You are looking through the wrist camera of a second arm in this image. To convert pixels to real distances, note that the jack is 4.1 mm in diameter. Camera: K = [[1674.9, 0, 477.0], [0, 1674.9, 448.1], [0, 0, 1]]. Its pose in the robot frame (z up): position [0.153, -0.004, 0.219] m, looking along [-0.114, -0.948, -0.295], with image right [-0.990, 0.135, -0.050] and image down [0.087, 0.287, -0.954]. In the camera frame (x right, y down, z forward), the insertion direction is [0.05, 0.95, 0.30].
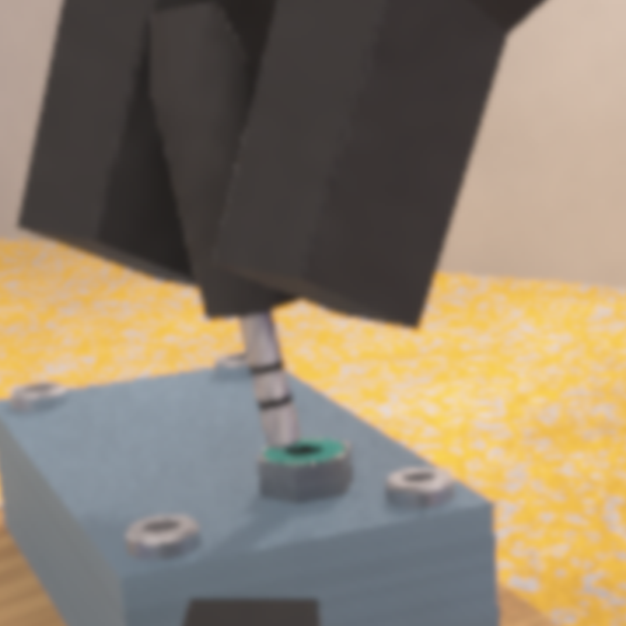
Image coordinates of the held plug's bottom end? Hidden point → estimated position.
(285,446)
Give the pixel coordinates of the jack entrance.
(304,450)
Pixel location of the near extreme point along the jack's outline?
(304,456)
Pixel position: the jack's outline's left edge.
(284,452)
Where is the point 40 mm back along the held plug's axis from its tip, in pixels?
(192,38)
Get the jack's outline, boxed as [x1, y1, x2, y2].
[284, 444, 324, 456]
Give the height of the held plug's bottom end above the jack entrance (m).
0.002 m
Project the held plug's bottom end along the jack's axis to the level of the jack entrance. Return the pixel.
(286,461)
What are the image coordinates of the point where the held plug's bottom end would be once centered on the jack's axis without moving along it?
(302,435)
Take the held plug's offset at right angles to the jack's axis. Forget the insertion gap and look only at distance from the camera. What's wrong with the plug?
Too close to the camera.
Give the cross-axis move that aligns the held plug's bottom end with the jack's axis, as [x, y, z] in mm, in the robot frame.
[-1.9, -3.0, 0.0]
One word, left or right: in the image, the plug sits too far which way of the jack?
left
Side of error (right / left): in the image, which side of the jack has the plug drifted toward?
Left
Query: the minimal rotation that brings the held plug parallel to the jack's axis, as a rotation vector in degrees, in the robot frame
[-5, -8, 0]
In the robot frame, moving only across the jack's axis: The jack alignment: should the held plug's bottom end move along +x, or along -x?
-x
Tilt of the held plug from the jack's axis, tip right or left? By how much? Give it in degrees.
right, 8°
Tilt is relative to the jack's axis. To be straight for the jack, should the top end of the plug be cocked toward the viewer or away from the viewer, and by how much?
Toward the viewer, 5°
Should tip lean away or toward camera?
away
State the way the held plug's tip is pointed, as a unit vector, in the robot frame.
[-0.13, 0.08, -0.99]
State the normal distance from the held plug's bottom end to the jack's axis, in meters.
0.004 m
